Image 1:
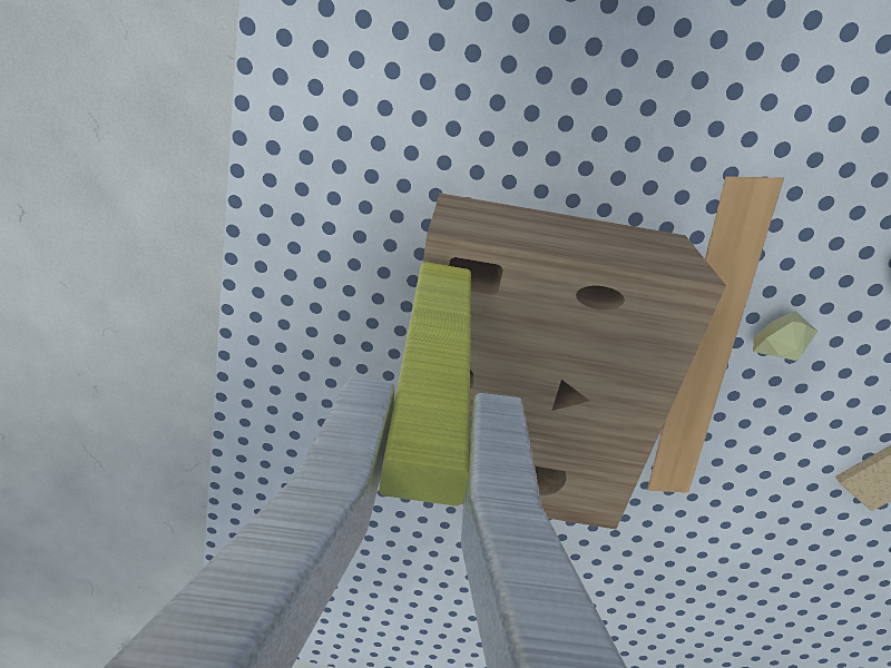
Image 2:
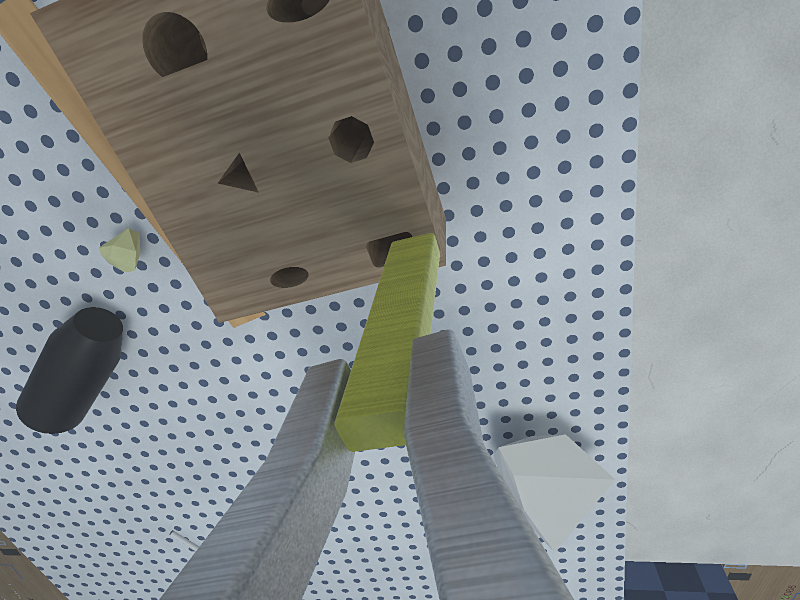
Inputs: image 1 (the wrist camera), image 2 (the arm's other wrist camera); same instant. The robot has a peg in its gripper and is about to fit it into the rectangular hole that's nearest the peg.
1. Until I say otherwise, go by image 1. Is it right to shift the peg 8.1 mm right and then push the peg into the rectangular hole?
Not yet. Swing the peg's rear end 2° left, pivoting on its tip. Then make that move, and push it straight in.
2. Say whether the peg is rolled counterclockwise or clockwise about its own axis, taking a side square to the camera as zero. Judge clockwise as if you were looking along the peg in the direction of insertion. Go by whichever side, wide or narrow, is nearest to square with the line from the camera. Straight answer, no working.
clockwise
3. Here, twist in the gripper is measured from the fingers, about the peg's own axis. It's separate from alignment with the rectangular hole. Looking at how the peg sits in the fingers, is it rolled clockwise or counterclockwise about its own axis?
clockwise
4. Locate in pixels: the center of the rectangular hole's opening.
(474, 276)
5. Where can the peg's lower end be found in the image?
(444, 279)
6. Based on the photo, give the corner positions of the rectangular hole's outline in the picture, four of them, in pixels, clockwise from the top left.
(450, 256), (504, 265), (497, 295), (445, 287)
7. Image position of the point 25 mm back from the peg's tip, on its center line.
(439, 325)
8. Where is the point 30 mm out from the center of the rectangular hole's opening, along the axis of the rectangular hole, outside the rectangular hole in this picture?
(469, 329)
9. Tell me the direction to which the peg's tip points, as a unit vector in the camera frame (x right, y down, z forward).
[0.03, -0.52, 0.85]
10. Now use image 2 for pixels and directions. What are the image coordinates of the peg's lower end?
(415, 249)
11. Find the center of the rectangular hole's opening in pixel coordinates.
(392, 250)
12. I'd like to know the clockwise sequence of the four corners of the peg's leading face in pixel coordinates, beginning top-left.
(389, 242), (433, 232), (441, 256), (398, 265)
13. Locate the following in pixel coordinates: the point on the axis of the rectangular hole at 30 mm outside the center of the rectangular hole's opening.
(381, 299)
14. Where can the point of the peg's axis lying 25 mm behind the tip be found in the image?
(406, 291)
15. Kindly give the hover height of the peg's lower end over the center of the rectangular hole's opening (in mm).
4.6
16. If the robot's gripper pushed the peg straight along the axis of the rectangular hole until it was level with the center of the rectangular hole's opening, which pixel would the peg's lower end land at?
(416, 242)
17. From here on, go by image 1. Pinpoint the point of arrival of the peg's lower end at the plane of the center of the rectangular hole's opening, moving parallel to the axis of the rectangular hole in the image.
(445, 272)
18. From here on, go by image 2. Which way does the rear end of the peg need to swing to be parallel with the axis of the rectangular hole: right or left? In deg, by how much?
2° right
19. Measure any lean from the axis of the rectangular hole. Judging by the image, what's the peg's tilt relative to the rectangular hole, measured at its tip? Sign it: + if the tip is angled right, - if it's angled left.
2°
